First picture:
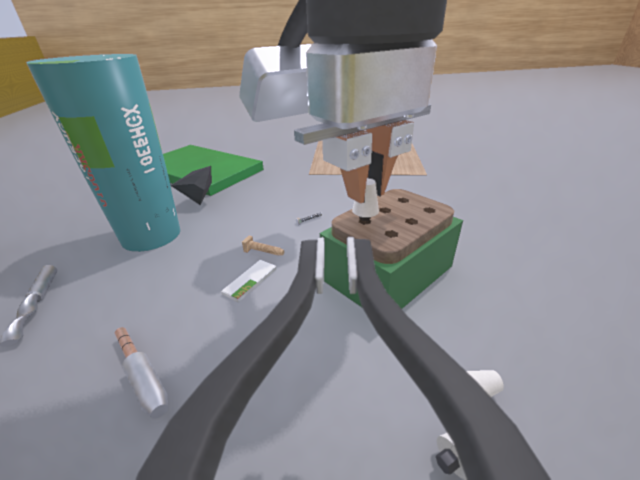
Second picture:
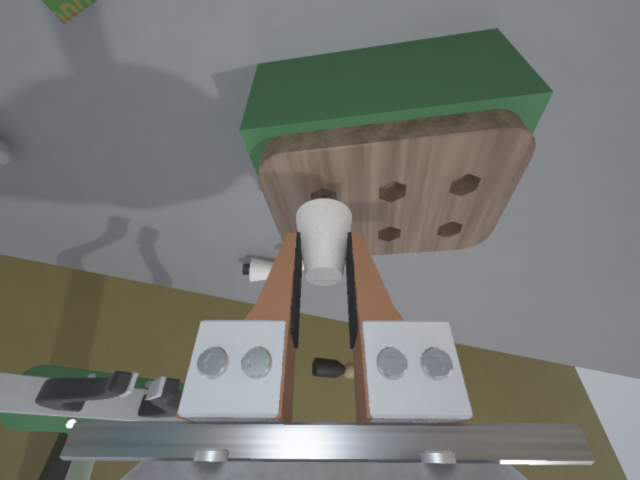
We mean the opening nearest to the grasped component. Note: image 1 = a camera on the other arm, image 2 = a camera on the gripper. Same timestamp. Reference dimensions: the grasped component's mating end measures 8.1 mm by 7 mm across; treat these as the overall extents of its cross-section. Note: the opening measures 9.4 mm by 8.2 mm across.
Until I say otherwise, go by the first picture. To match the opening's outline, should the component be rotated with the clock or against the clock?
against

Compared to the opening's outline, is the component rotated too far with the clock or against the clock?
with

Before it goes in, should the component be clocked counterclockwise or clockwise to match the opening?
counterclockwise
